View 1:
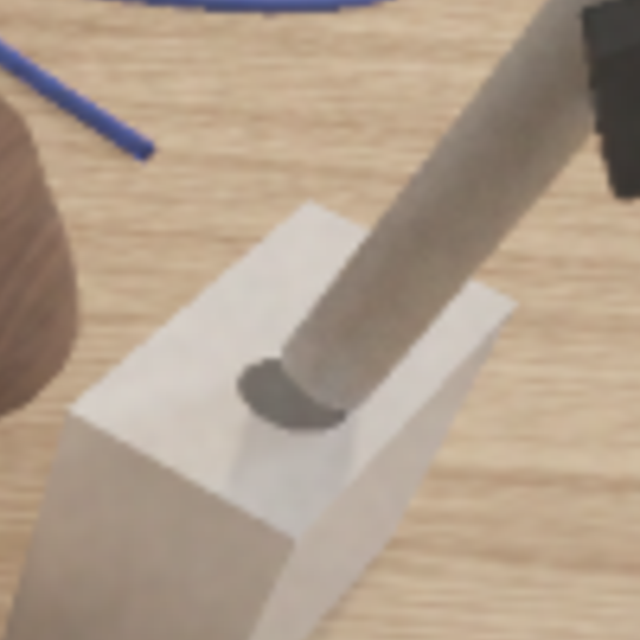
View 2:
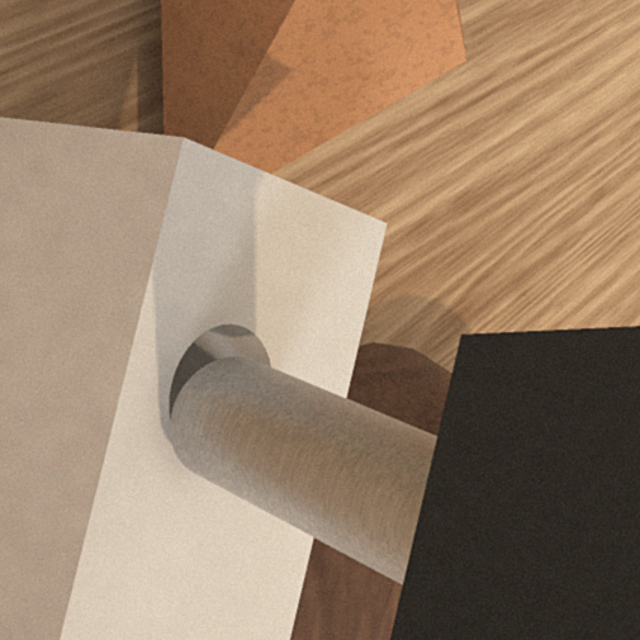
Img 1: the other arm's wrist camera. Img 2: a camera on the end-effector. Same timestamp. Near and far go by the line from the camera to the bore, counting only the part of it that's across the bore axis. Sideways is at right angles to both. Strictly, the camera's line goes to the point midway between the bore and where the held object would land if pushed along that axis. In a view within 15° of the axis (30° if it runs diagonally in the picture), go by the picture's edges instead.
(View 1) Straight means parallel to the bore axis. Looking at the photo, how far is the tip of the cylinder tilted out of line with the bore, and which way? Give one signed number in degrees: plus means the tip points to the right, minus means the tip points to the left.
-13.4°
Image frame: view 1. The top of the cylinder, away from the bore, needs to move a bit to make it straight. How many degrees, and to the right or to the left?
13.4° to the left
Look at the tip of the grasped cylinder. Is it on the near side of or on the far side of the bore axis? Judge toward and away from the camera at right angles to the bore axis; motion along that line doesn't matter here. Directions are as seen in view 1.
Far side
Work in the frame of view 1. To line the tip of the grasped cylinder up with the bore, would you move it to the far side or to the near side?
Near side
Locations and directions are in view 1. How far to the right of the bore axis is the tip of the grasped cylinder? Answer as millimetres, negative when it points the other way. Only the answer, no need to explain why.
3.3
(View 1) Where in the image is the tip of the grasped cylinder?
(324, 373)
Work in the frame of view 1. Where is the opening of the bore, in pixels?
(293, 394)
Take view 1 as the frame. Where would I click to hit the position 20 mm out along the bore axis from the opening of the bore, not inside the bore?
(335, 296)
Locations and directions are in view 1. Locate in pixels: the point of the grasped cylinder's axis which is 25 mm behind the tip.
(419, 255)
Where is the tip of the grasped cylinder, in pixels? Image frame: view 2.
(227, 417)
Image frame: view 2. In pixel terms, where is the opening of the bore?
(222, 393)
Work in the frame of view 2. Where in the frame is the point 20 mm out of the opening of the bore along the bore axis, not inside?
(339, 418)
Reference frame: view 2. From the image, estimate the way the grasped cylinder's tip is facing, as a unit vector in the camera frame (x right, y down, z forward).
[-0.73, -0.23, 0.64]
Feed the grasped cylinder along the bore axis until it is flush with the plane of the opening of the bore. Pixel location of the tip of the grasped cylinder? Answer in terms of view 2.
(203, 412)
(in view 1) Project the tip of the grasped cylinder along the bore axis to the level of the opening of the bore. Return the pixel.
(315, 393)
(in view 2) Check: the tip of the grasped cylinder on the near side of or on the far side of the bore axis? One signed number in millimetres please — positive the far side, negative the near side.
-2.6
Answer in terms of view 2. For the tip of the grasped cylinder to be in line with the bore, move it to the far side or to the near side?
Far side
